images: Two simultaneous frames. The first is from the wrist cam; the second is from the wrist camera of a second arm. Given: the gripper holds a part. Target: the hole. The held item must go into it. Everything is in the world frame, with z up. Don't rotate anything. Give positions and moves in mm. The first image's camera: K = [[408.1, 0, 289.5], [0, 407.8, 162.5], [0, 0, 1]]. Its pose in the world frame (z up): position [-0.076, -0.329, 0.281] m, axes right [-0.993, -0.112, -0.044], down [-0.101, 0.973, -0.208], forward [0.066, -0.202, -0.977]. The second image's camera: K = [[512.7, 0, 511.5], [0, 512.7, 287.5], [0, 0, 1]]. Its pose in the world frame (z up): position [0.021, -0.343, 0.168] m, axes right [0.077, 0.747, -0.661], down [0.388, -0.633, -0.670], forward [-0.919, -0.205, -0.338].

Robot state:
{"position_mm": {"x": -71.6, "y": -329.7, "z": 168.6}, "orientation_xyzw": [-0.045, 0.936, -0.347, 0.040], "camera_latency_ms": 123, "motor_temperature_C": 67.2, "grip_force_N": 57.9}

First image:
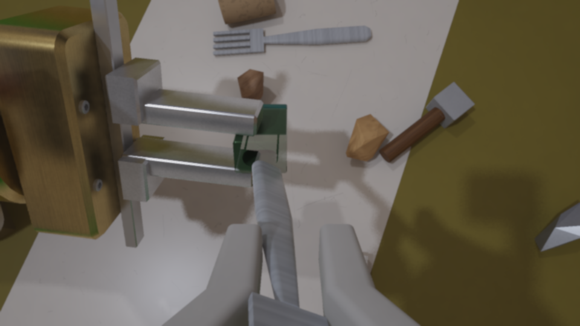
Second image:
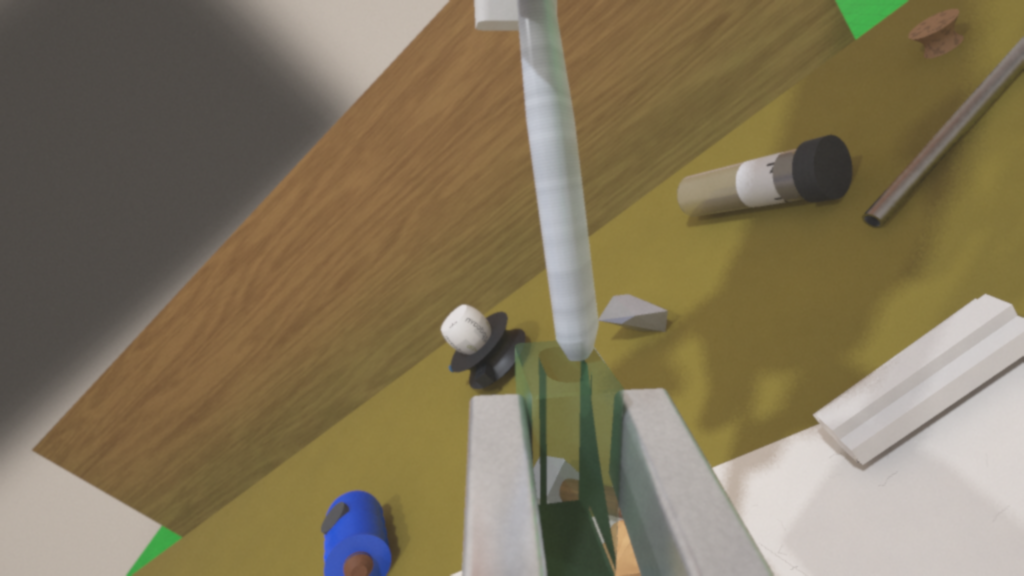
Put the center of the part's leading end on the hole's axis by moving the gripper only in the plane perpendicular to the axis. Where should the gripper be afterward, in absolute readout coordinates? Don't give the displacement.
{"x": -69.1, "y": -332.1, "z": 171.0}
